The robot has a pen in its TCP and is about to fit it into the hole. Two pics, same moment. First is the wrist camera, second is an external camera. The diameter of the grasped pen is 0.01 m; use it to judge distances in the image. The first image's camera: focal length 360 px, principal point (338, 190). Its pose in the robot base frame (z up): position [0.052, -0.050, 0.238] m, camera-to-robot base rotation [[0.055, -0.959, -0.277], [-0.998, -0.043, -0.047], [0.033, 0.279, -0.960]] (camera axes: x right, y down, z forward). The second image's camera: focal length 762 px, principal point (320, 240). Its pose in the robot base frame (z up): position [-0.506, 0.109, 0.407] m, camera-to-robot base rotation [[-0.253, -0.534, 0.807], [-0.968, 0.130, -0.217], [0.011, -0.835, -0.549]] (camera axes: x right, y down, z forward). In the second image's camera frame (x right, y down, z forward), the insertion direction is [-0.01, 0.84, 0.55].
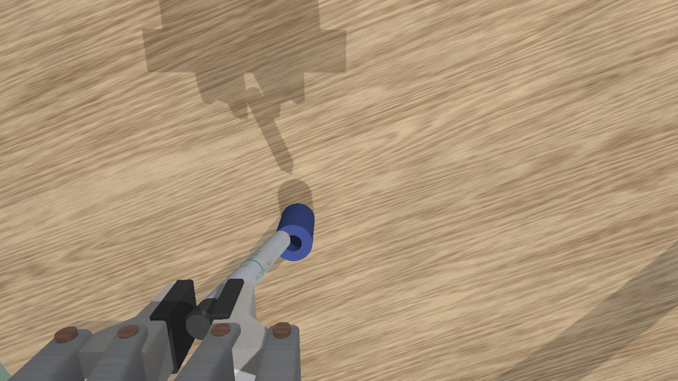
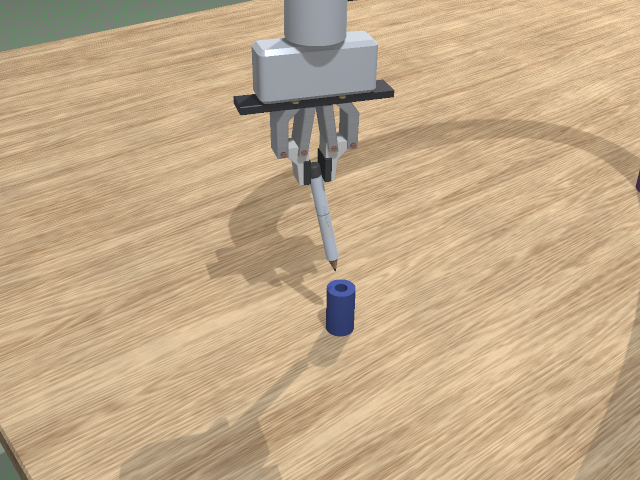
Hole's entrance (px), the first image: (292, 243)
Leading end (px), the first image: (288, 232)
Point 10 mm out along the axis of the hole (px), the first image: (291, 250)
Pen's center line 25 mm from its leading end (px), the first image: (274, 247)
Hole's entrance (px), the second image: (341, 287)
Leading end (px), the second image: (335, 271)
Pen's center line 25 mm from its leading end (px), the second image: (329, 244)
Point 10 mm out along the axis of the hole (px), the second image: (341, 277)
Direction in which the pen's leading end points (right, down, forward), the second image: [0.18, 0.84, 0.51]
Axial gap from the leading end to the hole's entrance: 9.3 mm
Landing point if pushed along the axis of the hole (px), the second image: (335, 280)
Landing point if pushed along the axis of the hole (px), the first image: (289, 226)
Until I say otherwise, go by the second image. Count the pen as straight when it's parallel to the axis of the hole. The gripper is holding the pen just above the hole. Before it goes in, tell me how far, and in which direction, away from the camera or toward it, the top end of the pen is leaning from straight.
2 degrees, away from the camera
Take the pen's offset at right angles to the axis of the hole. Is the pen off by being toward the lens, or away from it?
Away from the lens, 9.9 mm.
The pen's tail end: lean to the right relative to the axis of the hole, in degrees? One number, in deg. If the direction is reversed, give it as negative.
-11
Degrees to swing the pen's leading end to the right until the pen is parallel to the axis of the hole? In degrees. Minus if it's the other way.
-11
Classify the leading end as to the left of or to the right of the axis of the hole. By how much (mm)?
5.1 mm left
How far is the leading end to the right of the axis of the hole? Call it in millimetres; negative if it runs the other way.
-5.1
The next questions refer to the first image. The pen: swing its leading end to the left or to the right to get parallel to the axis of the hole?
Left
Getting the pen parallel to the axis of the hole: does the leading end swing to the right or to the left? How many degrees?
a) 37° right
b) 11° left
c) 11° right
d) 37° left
b
